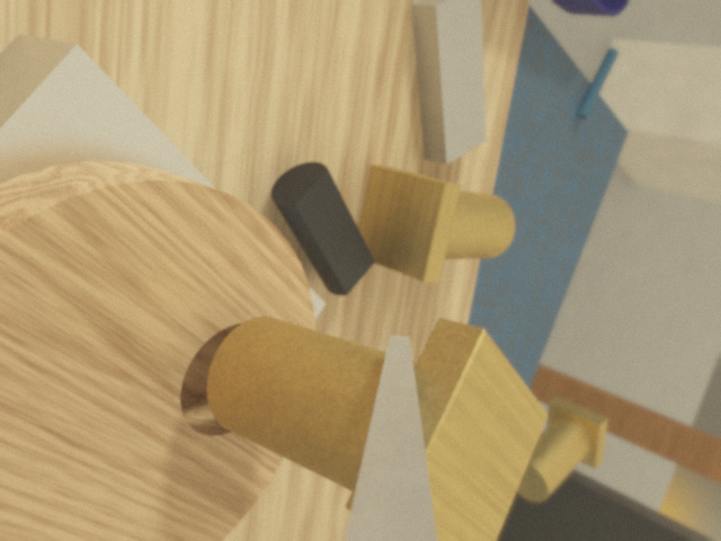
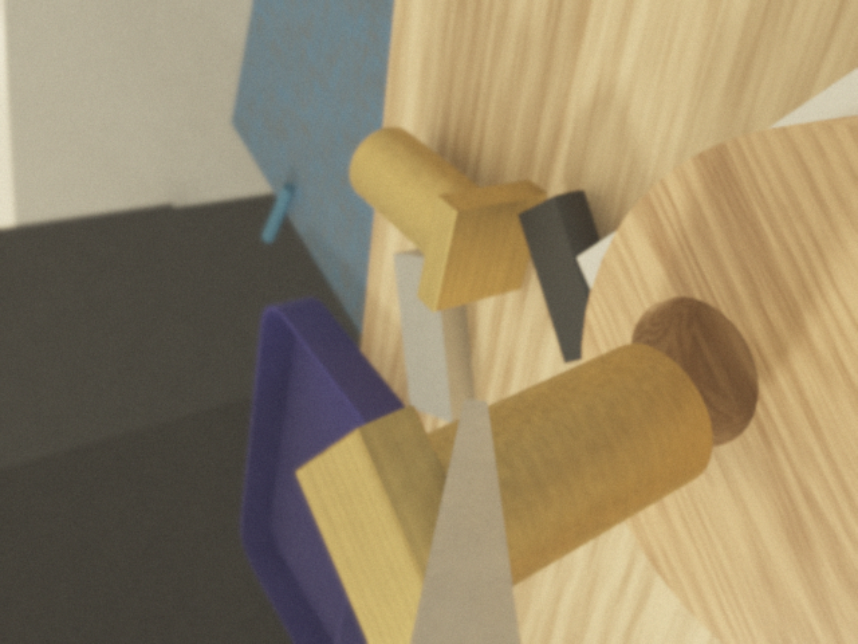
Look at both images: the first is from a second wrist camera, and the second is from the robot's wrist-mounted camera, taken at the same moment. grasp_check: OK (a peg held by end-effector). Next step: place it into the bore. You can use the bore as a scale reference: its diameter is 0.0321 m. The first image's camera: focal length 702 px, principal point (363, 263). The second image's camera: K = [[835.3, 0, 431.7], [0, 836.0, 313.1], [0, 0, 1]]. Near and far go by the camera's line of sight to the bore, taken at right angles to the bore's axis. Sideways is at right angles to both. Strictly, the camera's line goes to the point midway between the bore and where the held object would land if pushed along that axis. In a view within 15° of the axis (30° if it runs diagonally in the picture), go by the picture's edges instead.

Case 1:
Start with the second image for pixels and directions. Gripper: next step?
Tilt the peg's rear end 4 degrees up in the image and 6 degrees closer to the camera, pivoting on its leading end. Move the peg 4.9 mm up in the image and 4.0 mm closer to the camera. Then guide it straight in.
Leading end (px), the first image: (256, 374)
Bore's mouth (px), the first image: (232, 379)
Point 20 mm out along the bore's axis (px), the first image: (281, 410)
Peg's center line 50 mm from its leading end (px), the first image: (412, 436)
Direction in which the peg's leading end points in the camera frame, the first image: [-0.75, -0.15, 0.65]
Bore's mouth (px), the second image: (689, 372)
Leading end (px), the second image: (652, 413)
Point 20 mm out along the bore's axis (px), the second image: (623, 398)
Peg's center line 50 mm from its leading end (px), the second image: (450, 518)
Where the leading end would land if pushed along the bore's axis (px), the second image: (686, 399)
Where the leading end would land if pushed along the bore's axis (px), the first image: (230, 359)
